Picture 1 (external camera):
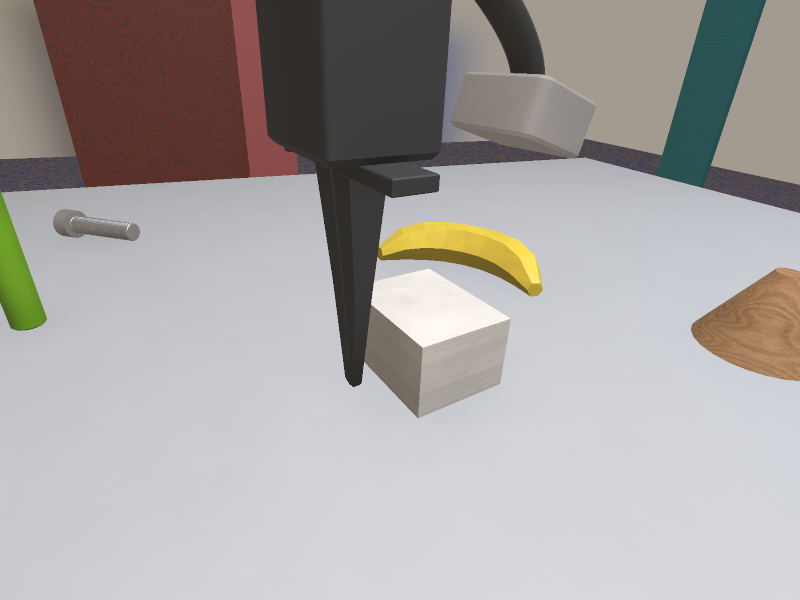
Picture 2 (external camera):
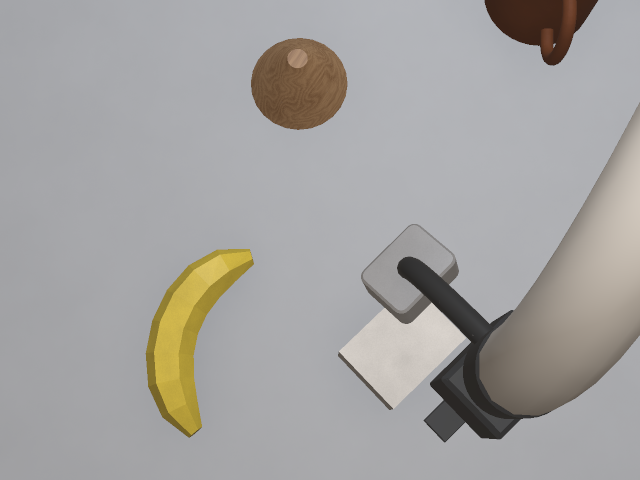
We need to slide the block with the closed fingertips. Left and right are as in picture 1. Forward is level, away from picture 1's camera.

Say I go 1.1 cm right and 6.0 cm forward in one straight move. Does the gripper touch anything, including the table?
Yes.
